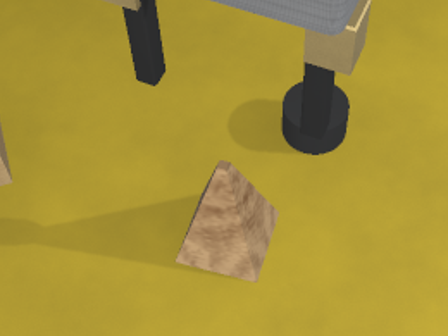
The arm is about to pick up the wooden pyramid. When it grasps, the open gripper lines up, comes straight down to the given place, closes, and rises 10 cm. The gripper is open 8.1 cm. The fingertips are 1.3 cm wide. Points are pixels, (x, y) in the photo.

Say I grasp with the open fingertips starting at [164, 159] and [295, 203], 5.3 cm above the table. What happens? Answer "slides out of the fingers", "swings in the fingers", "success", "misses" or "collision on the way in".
success
